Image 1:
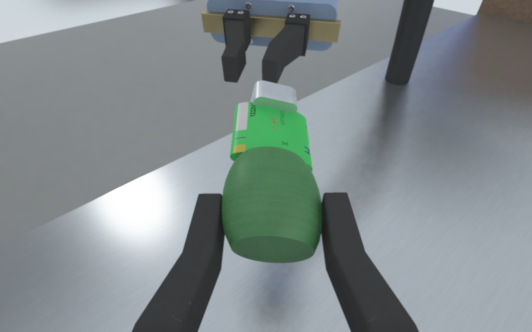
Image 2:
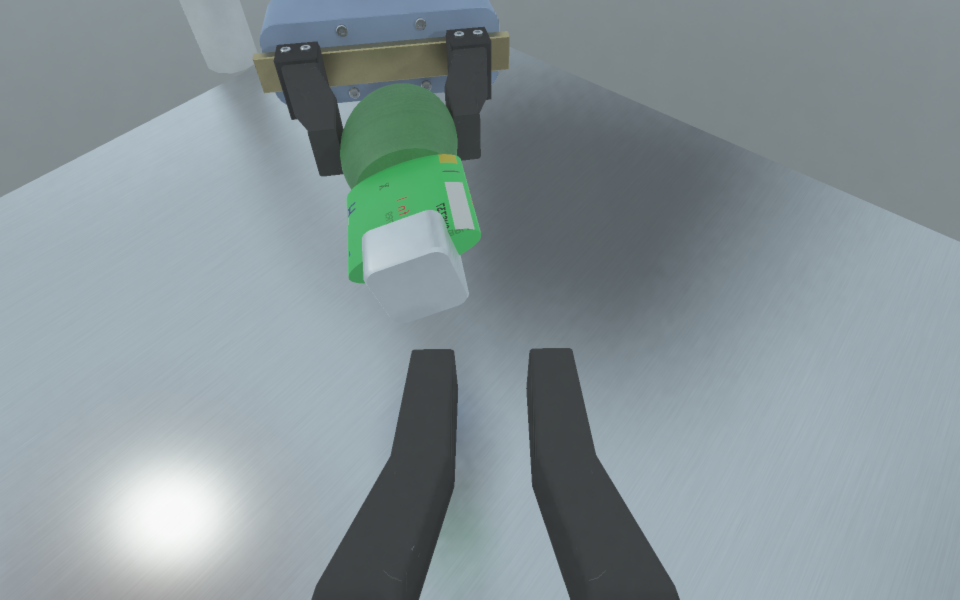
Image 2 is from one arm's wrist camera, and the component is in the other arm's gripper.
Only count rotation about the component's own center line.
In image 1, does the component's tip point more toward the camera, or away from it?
away
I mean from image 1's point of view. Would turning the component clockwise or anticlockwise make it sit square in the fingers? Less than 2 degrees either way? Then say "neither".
anticlockwise
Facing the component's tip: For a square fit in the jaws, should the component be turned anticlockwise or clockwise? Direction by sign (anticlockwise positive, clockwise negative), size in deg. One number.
-16
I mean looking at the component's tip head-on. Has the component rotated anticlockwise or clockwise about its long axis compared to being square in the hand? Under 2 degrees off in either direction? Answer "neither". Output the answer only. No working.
anticlockwise
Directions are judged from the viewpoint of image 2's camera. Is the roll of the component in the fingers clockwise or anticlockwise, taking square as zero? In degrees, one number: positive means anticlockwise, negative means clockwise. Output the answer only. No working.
16
